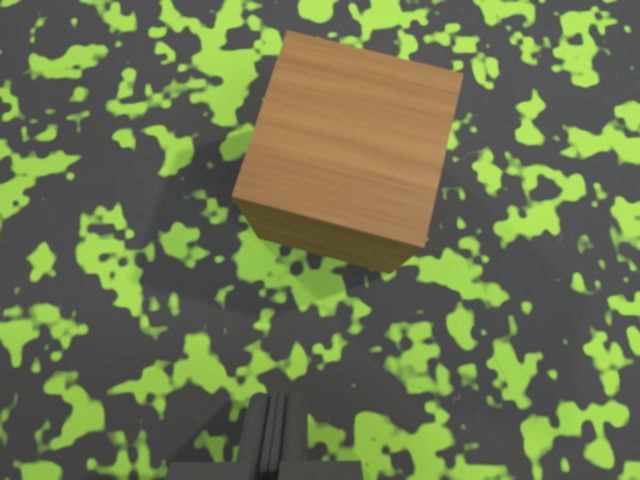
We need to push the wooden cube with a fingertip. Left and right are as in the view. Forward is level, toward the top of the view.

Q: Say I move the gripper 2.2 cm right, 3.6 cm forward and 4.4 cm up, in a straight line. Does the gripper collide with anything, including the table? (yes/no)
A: no

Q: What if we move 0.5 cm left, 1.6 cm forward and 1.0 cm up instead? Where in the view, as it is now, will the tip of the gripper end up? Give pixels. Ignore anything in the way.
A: (257, 353)
